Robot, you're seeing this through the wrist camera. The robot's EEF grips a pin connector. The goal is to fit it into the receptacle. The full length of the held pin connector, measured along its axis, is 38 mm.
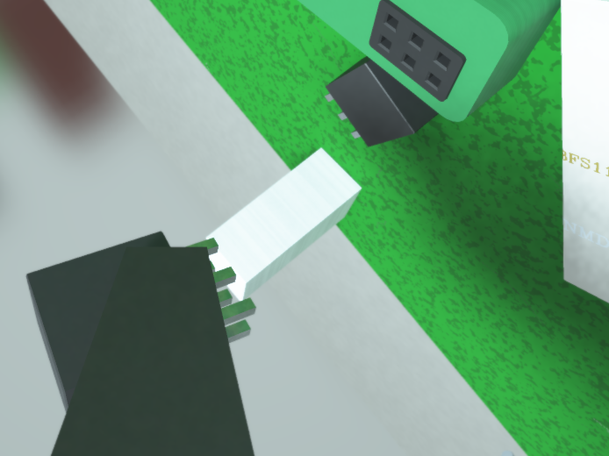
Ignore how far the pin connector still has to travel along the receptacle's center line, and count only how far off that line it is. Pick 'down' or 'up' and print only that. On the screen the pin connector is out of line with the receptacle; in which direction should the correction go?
up

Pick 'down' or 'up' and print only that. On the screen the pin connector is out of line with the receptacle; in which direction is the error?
down

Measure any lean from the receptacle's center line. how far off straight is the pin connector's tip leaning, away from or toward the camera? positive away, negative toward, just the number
+10.1°

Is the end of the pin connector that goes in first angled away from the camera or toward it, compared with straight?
away

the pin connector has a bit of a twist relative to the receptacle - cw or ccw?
ccw

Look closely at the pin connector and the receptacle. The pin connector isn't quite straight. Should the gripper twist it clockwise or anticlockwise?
clockwise

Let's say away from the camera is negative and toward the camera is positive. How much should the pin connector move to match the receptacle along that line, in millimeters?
-6.7 mm

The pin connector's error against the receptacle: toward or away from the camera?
Toward

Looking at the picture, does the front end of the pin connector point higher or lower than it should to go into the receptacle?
lower

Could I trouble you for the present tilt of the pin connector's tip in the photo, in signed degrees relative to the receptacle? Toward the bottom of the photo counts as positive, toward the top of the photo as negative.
+18.2°

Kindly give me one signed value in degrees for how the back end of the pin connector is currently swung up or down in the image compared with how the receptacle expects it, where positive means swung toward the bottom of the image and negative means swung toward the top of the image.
-18.2°
